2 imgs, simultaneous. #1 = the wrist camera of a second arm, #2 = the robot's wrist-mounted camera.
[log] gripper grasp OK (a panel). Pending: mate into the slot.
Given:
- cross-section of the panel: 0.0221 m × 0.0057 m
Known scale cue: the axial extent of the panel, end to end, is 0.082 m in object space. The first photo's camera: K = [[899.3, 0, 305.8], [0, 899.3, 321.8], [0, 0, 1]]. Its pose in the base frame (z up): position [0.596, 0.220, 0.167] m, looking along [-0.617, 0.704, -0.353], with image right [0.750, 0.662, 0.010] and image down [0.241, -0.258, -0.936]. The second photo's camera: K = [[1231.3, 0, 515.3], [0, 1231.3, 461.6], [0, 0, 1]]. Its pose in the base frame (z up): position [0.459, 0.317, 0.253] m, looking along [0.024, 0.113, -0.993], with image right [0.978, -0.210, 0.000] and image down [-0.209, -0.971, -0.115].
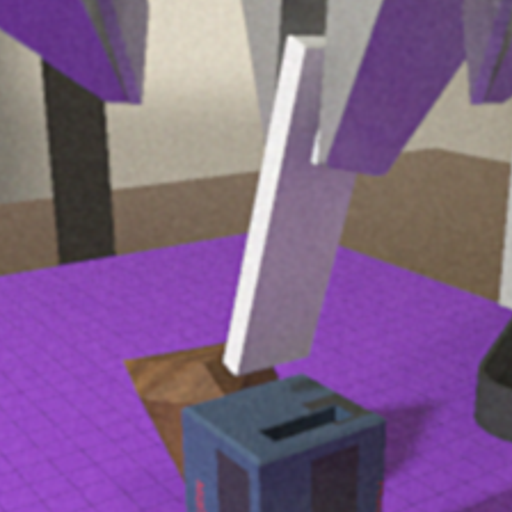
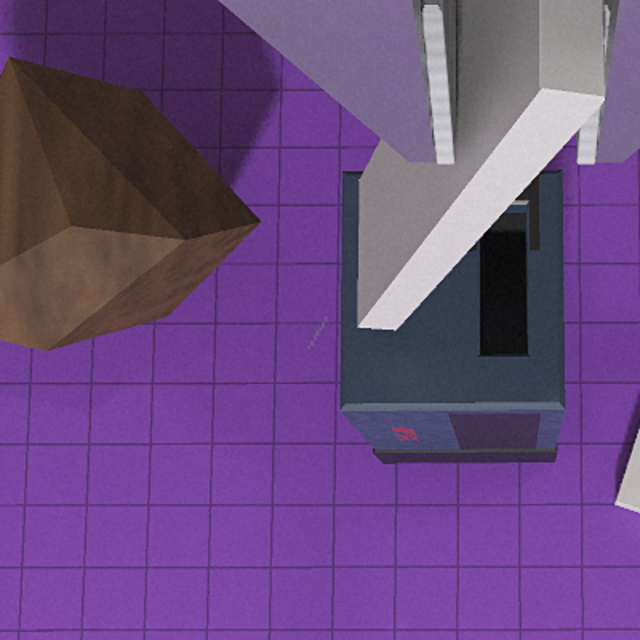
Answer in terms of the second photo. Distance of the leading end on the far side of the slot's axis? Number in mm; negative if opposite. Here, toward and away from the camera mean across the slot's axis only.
+4.8
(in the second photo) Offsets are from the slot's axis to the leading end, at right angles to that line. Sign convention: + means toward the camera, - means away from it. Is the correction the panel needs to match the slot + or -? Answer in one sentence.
The correction is +.
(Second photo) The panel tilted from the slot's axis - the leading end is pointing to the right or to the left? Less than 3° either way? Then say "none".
Left
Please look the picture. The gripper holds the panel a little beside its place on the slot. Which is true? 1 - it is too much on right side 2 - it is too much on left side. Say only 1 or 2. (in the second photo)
2
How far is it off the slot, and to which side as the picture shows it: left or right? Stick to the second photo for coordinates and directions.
17.7 mm to the left
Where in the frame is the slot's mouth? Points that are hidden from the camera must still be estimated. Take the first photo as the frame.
[306, 421]
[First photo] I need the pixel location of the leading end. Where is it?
[267, 359]
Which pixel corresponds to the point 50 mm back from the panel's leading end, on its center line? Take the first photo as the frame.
[307, 183]
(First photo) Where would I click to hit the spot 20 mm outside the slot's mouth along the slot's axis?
[307, 345]
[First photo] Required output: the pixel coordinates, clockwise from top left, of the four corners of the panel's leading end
[224, 362], [296, 344], [308, 357], [235, 376]
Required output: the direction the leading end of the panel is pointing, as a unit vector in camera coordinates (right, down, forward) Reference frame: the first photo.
[-0.21, 0.81, 0.55]
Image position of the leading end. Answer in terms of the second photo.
[377, 255]
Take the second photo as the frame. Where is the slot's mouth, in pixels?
[503, 278]
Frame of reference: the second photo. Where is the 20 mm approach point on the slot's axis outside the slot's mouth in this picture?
[502, 240]
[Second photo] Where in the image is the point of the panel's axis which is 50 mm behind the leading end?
[468, 120]
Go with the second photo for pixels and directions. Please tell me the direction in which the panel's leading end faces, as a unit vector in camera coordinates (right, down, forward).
[-0.30, 0.13, 0.94]
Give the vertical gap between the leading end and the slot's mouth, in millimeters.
9.6 mm
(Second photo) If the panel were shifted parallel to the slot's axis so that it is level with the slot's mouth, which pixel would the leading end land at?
[384, 272]
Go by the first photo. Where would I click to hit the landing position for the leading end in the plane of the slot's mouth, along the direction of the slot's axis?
[267, 394]
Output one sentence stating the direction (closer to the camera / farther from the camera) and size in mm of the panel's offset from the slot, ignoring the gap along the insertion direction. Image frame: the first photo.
The panel is 15.4 mm farther from the camera.
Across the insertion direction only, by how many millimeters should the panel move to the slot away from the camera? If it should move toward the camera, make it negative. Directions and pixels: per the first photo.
-15.4 mm
